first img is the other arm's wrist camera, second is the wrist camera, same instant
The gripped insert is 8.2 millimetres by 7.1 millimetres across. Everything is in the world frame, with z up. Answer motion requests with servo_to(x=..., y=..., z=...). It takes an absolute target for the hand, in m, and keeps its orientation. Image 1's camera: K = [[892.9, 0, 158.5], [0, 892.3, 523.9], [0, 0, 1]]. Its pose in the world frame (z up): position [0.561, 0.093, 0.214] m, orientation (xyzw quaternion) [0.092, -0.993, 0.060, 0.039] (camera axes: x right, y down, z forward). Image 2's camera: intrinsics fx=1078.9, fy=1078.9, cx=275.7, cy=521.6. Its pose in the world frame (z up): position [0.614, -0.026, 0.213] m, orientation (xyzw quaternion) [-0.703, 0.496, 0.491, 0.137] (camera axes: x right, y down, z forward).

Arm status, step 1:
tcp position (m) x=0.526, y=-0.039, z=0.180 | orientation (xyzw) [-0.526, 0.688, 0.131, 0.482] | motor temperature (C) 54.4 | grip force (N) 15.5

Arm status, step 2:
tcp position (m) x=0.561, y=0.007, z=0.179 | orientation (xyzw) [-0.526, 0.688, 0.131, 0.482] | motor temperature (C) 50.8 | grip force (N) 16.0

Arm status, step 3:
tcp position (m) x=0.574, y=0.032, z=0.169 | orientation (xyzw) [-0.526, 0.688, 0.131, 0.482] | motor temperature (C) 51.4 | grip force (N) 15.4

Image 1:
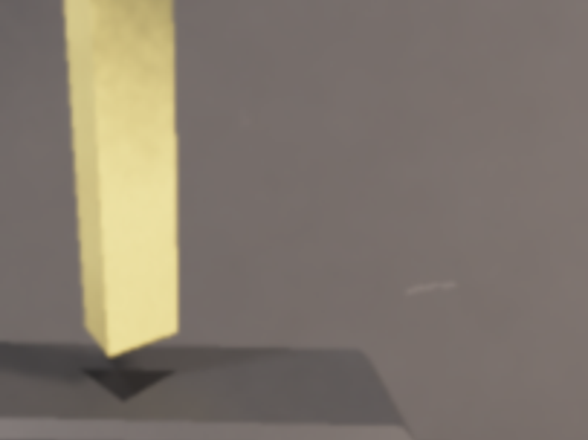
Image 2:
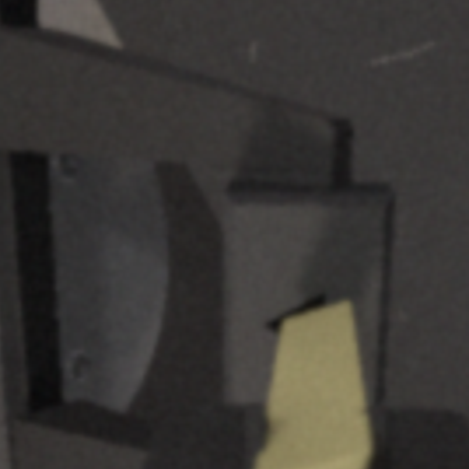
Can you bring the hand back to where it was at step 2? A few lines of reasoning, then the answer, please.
Now at x=0.574, y=0.032, z=0.169
Move by x=-0.013, y=-0.025, z=0.010
x: 0.574 - 0.013 = 0.561
y: 0.032 - 0.025 = 0.007
z: 0.169 + 0.010 = 0.179
Answer: servo_to(x=0.561, y=0.007, z=0.179)
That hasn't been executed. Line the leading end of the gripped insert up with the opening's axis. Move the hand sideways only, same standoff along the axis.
servo_to(x=0.574, y=0.033, z=0.171)
